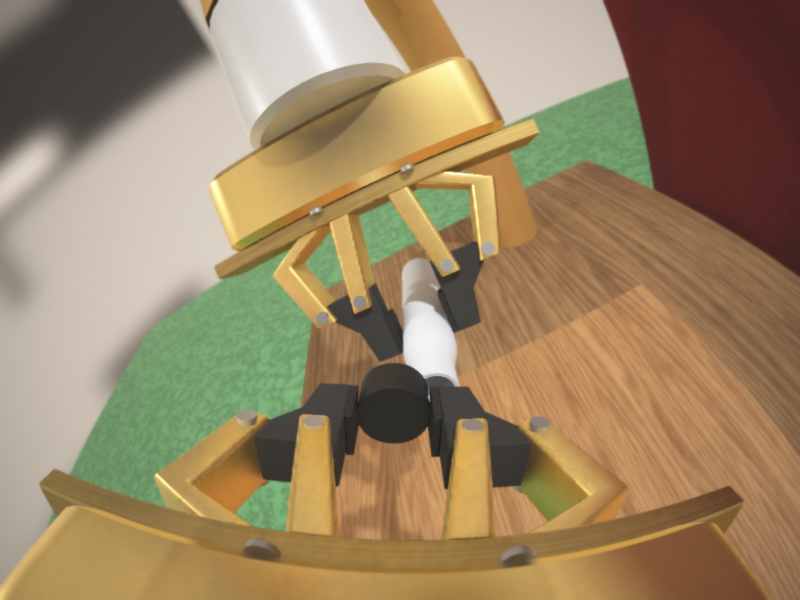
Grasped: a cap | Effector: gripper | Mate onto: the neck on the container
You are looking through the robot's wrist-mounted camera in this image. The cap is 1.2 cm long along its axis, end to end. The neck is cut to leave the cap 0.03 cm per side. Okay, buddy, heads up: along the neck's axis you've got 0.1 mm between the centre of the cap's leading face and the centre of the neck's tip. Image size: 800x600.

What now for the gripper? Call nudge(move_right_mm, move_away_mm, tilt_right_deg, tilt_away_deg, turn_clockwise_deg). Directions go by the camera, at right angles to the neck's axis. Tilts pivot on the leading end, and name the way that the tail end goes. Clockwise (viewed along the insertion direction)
nudge(11.8, 1.6, 0, 0, 0)
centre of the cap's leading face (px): [394, 390]
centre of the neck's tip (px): [436, 392]
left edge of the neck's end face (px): [412, 393]
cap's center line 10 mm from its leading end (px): [393, 412]
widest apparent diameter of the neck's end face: 48 px
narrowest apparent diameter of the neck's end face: 38 px
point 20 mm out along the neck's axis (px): [442, 440]
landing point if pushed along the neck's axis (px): [394, 390]
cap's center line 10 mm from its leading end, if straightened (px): [393, 412]
